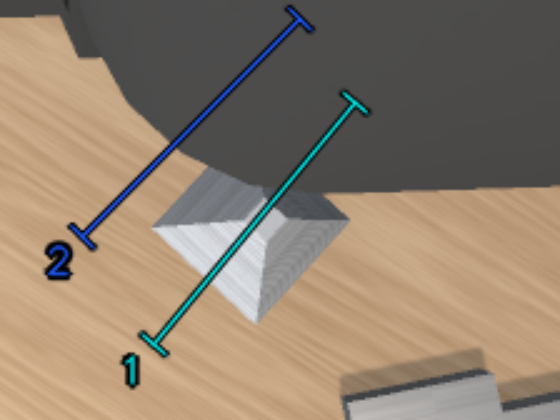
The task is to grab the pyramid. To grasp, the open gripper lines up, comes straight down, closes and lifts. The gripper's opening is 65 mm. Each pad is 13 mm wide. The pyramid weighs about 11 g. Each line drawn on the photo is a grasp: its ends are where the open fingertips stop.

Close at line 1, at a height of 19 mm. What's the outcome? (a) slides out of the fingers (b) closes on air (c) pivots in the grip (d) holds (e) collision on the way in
d
